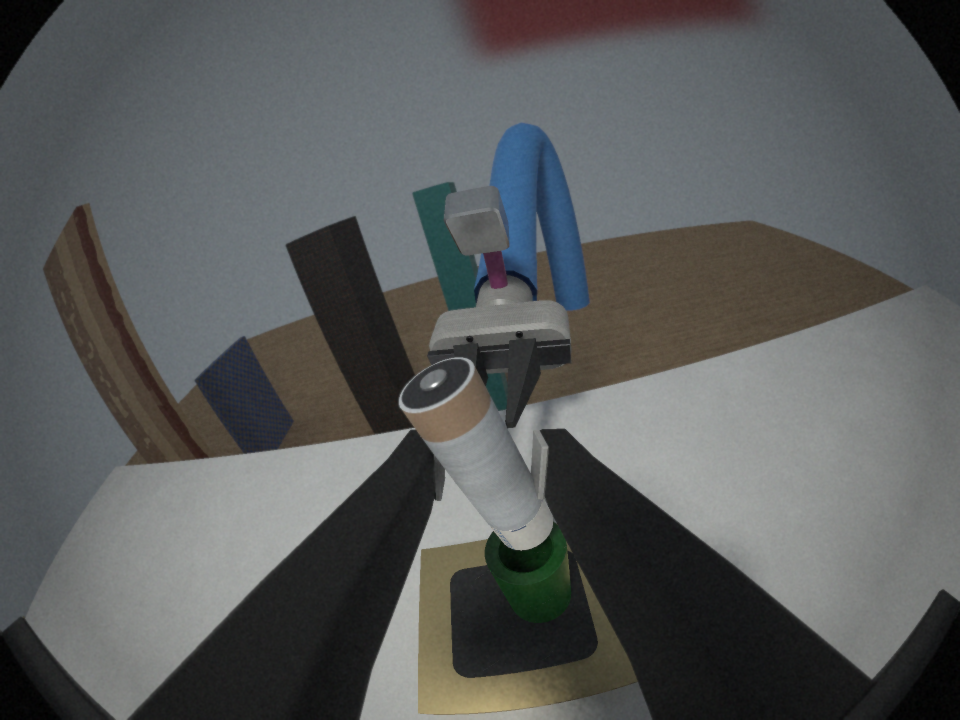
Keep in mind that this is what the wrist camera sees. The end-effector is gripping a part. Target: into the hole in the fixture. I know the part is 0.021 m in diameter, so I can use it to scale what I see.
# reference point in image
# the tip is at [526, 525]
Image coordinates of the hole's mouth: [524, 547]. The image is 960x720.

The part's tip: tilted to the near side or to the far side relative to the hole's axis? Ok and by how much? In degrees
2 deg to the near side

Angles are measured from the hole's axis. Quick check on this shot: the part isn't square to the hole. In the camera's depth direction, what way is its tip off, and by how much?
Toward the camera, 2°

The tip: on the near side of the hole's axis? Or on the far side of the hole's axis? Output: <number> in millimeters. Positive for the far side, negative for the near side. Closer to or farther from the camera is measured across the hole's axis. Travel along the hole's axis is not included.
+2.1

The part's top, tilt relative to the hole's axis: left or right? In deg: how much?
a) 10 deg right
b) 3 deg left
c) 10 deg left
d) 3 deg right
c

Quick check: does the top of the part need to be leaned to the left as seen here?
No.

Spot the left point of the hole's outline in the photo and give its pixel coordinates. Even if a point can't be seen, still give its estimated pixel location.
[498, 555]

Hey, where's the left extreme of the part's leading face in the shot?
[500, 536]

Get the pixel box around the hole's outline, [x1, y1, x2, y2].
[498, 525, 552, 571]

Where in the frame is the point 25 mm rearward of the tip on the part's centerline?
[501, 489]

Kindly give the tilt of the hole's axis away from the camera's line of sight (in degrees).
28

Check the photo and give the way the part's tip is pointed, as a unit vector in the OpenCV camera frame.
[0.41, 0.79, 0.45]

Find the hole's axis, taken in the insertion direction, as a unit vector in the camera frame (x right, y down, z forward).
[0.25, 0.84, 0.49]

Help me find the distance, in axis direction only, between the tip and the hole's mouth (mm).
12.8

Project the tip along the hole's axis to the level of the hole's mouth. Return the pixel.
[530, 541]
